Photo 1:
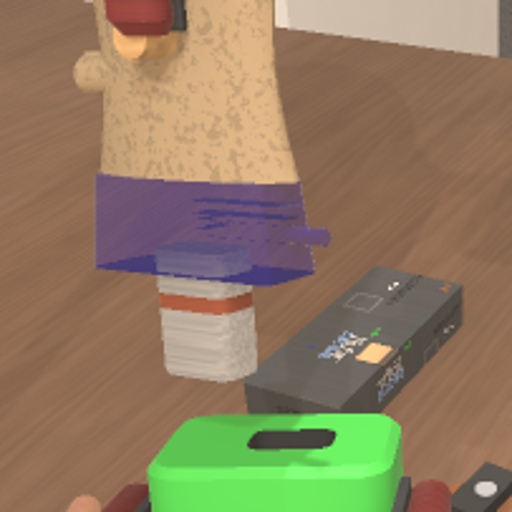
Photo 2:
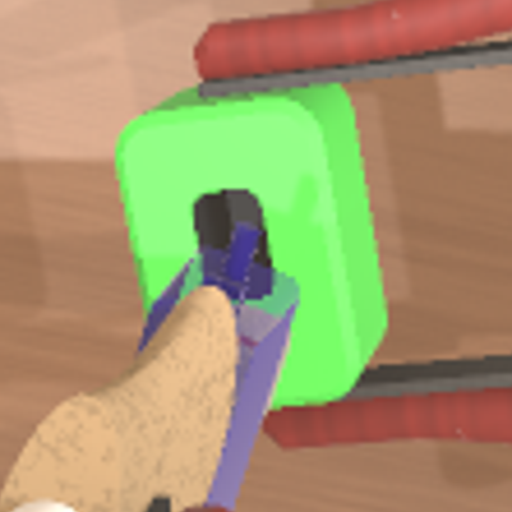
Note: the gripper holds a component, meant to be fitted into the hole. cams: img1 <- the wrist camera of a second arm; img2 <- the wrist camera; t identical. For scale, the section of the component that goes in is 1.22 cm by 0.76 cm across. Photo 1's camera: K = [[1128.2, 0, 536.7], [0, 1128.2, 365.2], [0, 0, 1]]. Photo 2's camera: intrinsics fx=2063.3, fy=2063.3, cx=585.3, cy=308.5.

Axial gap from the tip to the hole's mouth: 11.4 mm
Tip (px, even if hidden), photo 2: (247, 361)
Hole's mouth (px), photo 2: (233, 245)
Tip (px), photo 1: (212, 371)
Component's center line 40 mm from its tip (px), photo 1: (187, 76)
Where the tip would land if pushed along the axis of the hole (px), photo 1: (219, 446)

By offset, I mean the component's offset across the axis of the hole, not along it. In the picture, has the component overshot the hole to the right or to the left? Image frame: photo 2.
It has overshot to the right.
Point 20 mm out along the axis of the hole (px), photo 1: (282, 306)

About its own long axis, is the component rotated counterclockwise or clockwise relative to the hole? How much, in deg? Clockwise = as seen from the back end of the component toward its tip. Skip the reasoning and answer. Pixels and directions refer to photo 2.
Clockwise, 26.7°
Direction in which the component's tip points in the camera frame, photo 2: [0.12, -0.27, 0.96]

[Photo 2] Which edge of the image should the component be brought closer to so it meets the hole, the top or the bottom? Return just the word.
top

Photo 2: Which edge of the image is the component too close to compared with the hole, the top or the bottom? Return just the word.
bottom
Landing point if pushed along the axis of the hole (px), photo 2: (272, 331)

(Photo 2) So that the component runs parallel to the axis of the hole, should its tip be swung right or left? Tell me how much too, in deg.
Left, 2.1°

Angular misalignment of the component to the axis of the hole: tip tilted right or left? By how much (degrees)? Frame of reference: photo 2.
Right, 2.1°
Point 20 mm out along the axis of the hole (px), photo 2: (183, 294)
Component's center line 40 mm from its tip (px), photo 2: (118, 499)
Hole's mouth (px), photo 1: (292, 439)
